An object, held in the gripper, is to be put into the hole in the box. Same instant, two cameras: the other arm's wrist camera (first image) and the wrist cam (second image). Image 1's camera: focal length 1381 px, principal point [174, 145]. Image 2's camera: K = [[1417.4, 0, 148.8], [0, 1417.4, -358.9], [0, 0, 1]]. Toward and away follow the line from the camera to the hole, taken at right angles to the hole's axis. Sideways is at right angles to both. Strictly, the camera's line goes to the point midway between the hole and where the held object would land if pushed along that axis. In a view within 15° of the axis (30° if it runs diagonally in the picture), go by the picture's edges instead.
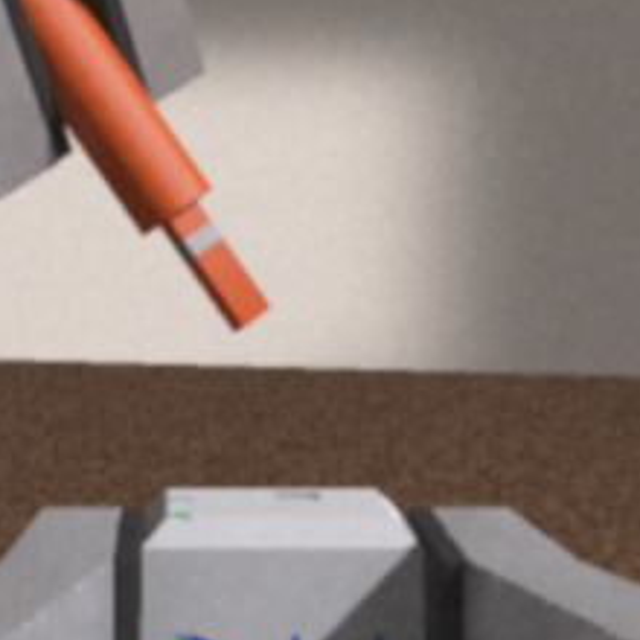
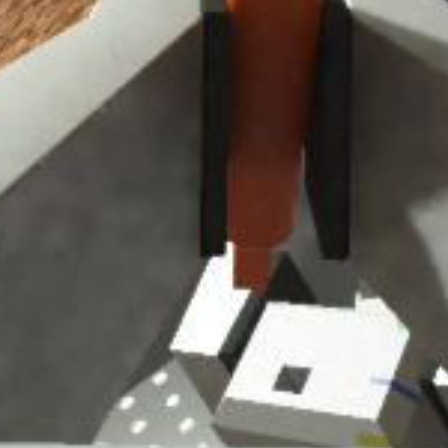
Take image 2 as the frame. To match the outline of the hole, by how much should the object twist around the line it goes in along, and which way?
Clockwise, 26°.
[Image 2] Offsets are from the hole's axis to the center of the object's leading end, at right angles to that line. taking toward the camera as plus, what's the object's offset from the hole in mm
+3.8 mm
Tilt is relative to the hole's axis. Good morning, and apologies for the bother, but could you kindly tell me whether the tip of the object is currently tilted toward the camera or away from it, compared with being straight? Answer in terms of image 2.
Away
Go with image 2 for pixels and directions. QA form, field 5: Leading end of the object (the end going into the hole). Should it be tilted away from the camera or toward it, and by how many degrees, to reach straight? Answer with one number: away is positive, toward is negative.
-31°
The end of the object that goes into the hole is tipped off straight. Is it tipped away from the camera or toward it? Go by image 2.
away
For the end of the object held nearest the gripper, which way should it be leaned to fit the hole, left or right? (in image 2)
left
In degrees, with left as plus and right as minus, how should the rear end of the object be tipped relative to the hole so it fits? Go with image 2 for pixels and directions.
+18°
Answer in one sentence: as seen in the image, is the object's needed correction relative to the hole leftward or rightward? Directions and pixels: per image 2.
Its needed correction is leftward.
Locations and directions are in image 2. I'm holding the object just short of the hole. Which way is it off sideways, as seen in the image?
Right.
